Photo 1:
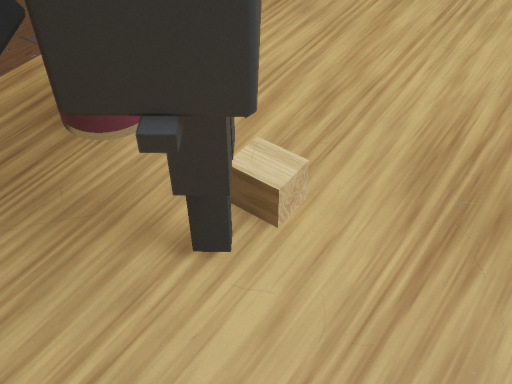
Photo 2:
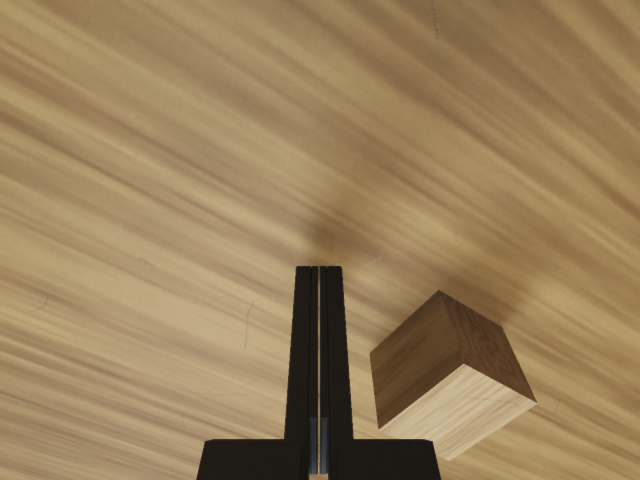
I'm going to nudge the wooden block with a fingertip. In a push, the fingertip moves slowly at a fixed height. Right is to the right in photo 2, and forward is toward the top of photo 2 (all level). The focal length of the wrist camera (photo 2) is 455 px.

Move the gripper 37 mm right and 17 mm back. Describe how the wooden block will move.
It slides, and turns clockwise by about 30° (seen from above).
